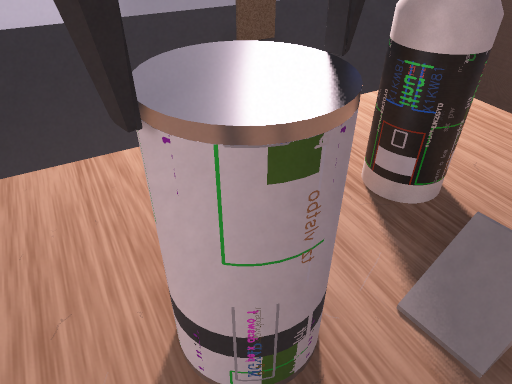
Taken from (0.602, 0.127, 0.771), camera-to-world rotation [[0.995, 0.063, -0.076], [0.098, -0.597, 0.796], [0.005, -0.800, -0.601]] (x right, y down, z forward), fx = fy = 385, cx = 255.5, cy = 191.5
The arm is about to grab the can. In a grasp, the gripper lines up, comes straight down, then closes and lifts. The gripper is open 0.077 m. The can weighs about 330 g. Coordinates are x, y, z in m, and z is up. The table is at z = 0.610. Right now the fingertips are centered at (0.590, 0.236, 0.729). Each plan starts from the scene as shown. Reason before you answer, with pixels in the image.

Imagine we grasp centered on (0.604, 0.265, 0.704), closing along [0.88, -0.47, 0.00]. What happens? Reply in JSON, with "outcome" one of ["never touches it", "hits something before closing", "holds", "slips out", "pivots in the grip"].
Open fingertips: (217, 96) and (392, 147)
Their height above the table: 0.094 m
Way in: clear.
The fingers overlap it by 0.028 m from their tips.
They meet a corner or a slope.
That's too steep for friction to hold.
Answer: {"outcome": "slips out"}

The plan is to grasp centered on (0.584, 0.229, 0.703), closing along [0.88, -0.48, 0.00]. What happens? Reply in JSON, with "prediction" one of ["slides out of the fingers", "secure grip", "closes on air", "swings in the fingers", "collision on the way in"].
Open fingertips: (148, 135) and (343, 212)
Their height above the table: 0.093 m
Way in: clear.
The fingers overlap it by 0.029 m from their tips.
Width at the pads: 0.064 m
Once gripped, the pads press on it about 5° from head-on.
Weight: about 330 g
Center of mass: (247, 229), 0.008 m horizontally from the middle of where it's gripped
The pads can hold that.
Answer: {"prediction": "secure grip"}

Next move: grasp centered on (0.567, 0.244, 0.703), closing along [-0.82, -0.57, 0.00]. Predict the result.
Open fingertips: (76, 173) and (282, 120)
Their height above the table: 0.093 m
Way in: a finger hits the can at (284, 44).
Answer: A finger hits the can on the way in.
